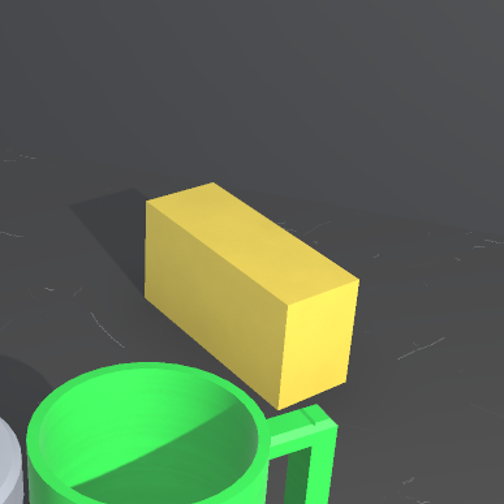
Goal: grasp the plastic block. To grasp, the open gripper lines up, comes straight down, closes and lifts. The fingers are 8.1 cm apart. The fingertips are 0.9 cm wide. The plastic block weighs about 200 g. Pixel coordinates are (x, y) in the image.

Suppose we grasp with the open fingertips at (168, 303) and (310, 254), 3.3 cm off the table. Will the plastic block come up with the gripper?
Yes
